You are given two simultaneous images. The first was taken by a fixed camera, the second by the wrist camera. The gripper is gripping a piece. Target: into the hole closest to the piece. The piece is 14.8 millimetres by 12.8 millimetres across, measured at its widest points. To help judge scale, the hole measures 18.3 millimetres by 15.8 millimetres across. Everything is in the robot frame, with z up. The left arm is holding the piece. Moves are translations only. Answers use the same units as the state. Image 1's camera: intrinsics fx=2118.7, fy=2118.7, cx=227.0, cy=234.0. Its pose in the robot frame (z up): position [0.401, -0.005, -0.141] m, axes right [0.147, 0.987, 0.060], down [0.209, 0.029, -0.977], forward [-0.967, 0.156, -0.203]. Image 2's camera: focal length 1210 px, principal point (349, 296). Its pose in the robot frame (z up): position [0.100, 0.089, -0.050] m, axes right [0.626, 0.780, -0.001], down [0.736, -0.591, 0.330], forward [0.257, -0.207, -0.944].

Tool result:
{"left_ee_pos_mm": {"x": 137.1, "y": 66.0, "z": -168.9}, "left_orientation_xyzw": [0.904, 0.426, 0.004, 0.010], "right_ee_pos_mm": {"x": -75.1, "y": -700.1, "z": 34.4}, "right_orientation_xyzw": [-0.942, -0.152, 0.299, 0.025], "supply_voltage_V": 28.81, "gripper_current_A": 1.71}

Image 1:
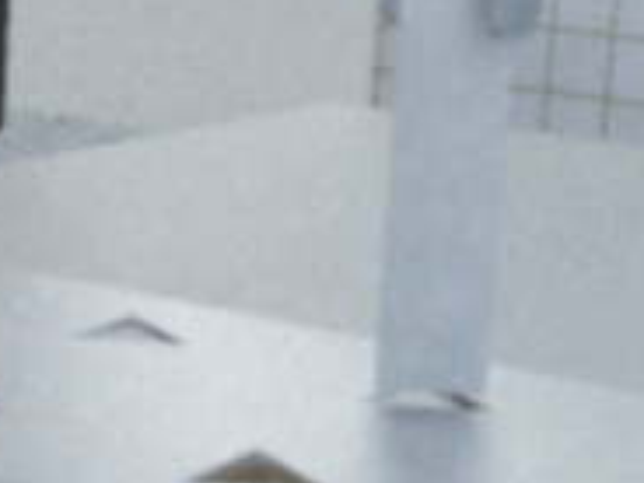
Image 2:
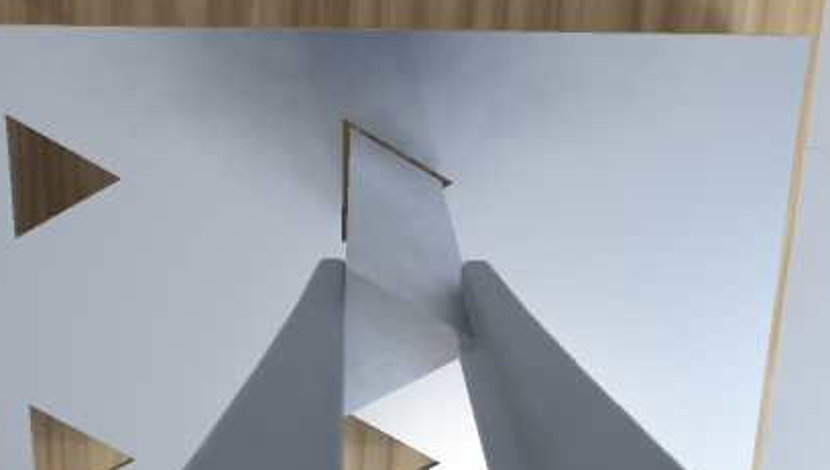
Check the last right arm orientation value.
[-0.942, -0.152, 0.299, 0.025]
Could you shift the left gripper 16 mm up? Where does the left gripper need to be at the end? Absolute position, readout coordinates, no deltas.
{"x": 137.1, "y": 66.0, "z": -152.9}
